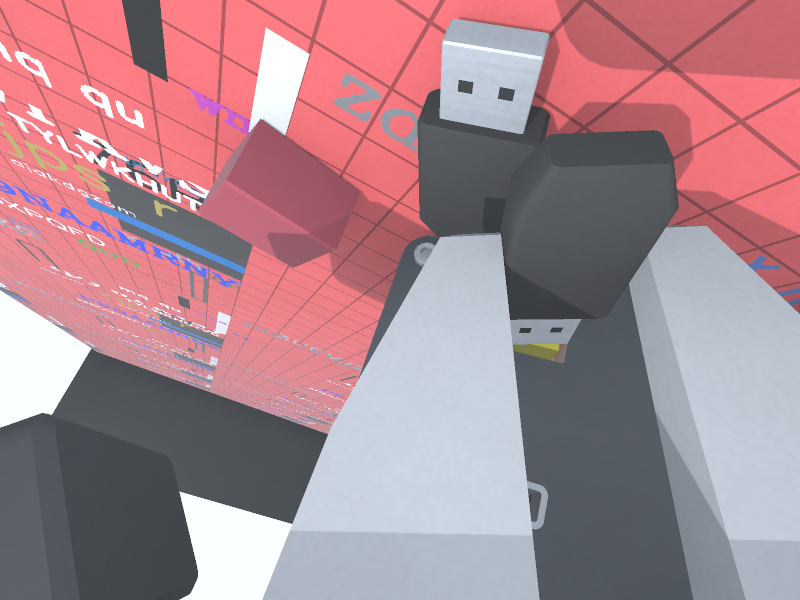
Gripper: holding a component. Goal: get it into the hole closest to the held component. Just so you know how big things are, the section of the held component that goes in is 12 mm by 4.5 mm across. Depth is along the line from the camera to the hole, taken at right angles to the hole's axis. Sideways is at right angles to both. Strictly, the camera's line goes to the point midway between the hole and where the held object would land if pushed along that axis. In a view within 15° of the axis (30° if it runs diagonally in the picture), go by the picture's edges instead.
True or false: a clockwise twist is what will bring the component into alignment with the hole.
True
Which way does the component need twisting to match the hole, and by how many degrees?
Clockwise, 16.7°
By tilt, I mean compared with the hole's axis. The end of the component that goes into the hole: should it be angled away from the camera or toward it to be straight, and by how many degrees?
Away from the camera, 7.4°
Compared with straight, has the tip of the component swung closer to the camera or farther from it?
closer
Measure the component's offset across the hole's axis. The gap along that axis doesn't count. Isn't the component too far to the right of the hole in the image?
No
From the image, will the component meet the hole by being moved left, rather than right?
No
